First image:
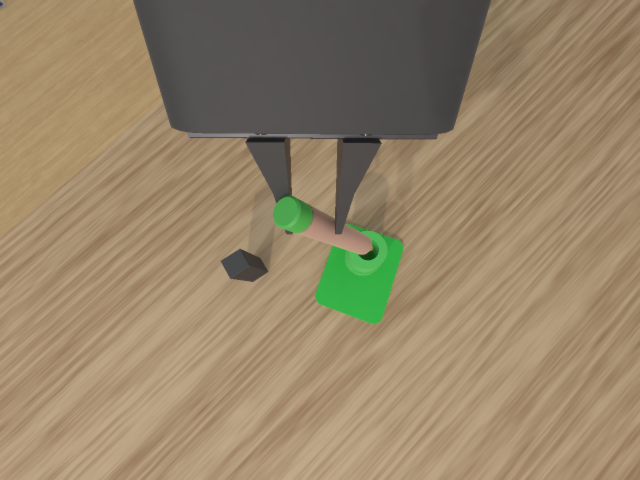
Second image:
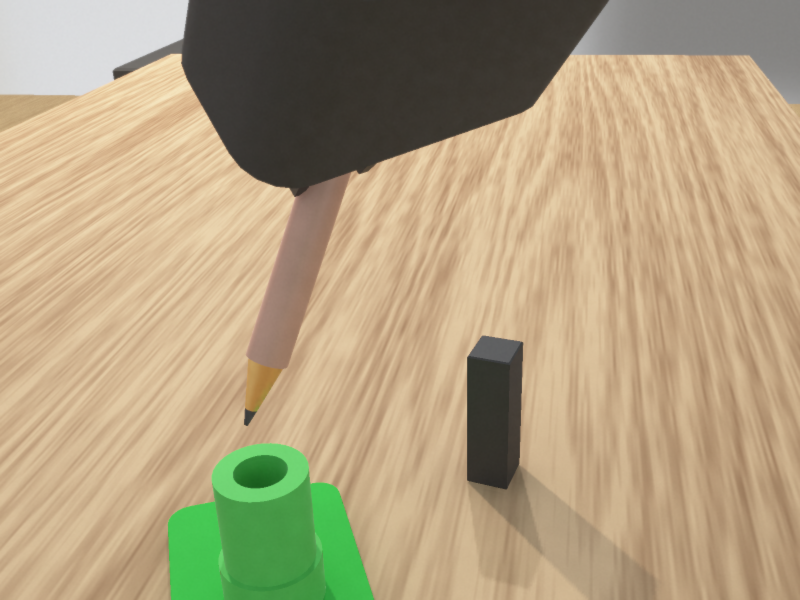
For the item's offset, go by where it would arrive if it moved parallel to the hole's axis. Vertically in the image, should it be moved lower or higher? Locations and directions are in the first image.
Higher
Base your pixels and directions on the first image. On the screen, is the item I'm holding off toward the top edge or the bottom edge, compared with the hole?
bottom
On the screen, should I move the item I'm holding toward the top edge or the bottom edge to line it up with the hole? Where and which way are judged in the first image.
top
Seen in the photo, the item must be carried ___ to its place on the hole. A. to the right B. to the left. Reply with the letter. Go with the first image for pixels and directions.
B
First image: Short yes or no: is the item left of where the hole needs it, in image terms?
No
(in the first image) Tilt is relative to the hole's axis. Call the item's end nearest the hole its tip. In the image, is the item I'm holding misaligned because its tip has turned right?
Yes
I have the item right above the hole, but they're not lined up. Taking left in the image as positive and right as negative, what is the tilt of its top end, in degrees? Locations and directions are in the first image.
26°
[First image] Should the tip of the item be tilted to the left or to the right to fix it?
The tip should be tilted to the left.
